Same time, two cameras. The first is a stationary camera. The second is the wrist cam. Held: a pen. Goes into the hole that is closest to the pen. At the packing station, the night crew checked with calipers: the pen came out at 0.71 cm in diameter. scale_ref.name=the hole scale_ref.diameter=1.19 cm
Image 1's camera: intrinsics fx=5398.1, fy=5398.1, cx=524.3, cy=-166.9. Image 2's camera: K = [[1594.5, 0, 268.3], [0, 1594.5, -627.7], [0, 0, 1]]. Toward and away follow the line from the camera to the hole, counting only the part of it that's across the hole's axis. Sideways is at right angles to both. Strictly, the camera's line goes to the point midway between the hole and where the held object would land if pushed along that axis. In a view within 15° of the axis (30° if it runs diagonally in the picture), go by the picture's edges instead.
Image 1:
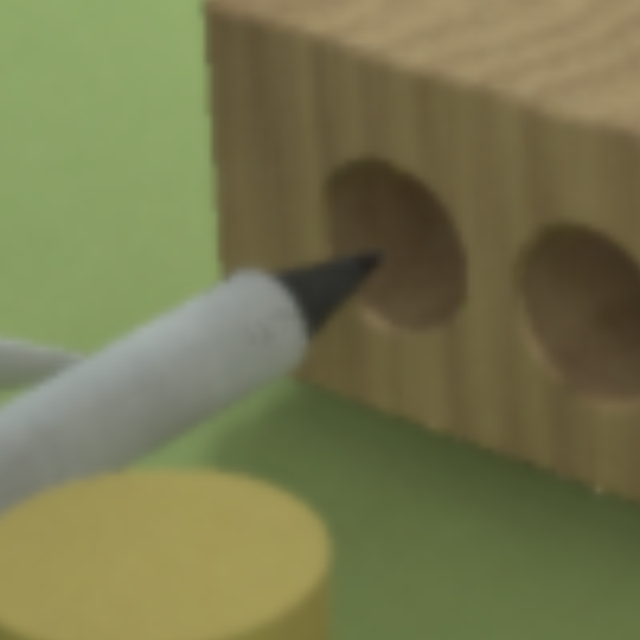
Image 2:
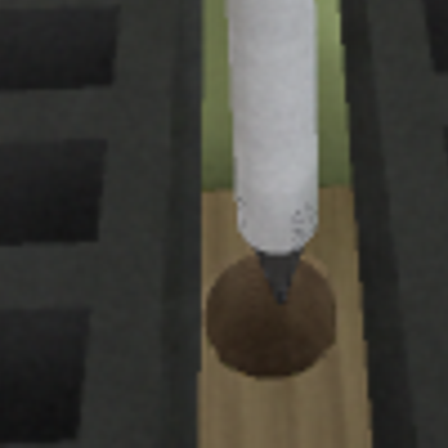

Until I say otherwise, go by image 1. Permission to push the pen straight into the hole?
Yes. It's lined up and straight, so guide it straight in.
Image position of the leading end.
[379, 255]
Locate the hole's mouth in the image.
[392, 250]
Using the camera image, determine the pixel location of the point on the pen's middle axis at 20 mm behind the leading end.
[171, 376]
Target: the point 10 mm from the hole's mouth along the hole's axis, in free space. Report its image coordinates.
[290, 309]
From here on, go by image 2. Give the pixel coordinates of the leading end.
[280, 301]
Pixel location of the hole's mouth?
[270, 309]
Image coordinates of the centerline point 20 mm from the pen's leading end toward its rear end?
[275, 145]
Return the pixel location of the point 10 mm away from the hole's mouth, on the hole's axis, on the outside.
[267, 234]
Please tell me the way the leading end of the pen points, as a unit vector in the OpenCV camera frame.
[0.02, 0.91, 0.42]
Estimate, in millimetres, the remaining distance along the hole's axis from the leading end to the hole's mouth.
0 mm
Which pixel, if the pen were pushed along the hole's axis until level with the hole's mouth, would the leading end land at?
[280, 303]
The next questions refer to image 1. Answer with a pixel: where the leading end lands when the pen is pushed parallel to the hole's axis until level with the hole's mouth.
[381, 254]
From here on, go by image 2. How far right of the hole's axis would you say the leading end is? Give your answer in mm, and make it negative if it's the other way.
1
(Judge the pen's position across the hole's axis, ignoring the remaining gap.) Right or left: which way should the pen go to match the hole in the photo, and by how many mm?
Left, 1 mm
